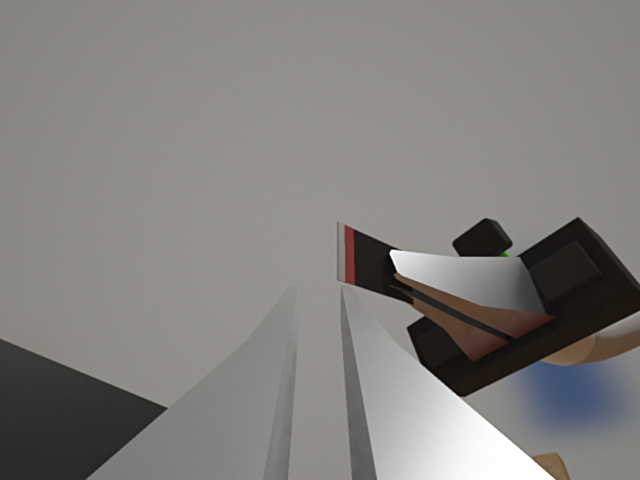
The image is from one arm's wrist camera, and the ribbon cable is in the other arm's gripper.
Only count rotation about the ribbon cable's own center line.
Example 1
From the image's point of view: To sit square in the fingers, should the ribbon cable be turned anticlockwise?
Yes

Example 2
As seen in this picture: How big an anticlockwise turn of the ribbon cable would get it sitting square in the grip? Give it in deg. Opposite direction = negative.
20
